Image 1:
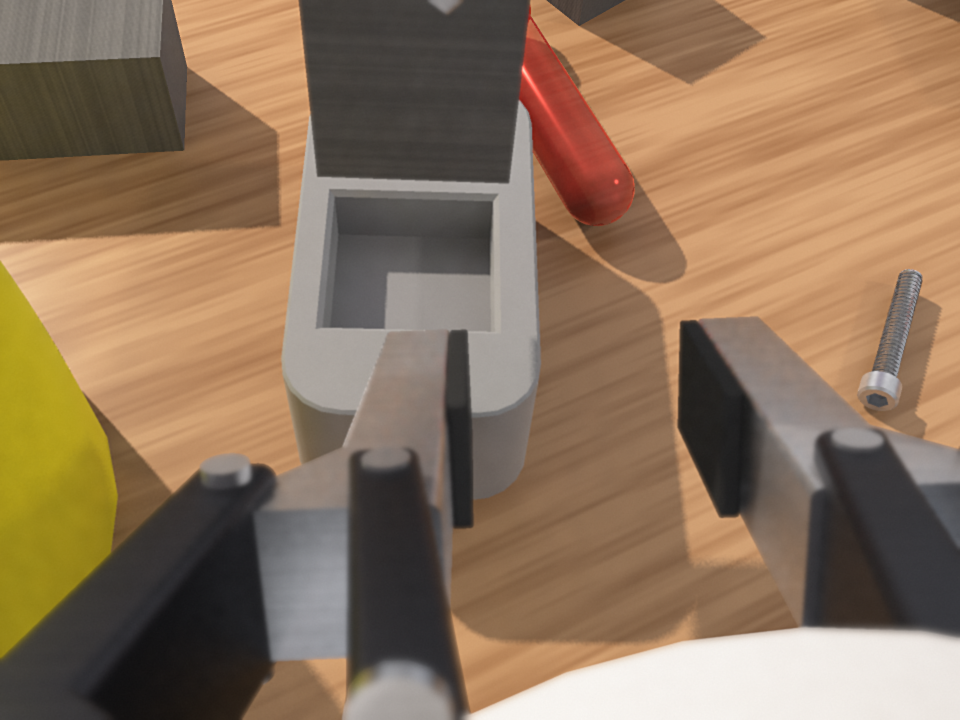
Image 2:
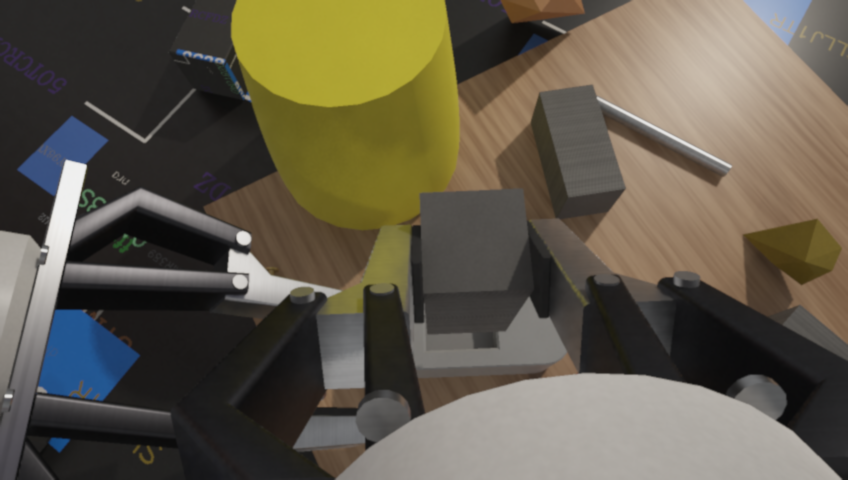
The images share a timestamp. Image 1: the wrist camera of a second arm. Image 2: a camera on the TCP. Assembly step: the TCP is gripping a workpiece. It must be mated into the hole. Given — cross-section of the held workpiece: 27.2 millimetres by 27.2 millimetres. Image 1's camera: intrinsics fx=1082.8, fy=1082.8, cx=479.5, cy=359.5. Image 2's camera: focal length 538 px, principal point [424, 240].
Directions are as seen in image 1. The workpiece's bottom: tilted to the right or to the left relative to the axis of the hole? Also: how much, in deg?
Left, 1 deg
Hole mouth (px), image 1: [411, 258]
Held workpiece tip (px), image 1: [416, 111]
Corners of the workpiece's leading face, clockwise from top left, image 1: [331, 44], [506, 51], [509, 183], [317, 176]
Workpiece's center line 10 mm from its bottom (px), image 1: [416, 59]
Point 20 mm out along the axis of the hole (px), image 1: [410, 180]
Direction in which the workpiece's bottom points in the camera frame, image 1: [-0.06, 0.54, 0.84]
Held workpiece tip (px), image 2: [463, 294]
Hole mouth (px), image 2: [459, 313]
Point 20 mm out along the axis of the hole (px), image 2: [461, 302]
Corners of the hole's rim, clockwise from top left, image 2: [423, 281], [491, 278], [497, 347], [426, 350]
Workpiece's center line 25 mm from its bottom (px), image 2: [467, 275]
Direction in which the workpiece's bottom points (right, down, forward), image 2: [0.02, 0.34, 0.94]
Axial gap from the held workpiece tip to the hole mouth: 35.2 mm
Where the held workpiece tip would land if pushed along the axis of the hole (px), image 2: [459, 316]
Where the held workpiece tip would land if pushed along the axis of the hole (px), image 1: [417, 258]
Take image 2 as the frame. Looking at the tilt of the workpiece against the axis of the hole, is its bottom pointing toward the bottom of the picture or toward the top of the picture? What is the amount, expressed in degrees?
Up, 1 deg
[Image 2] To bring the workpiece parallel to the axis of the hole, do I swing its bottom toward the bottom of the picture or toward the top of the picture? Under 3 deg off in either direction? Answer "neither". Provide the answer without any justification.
neither
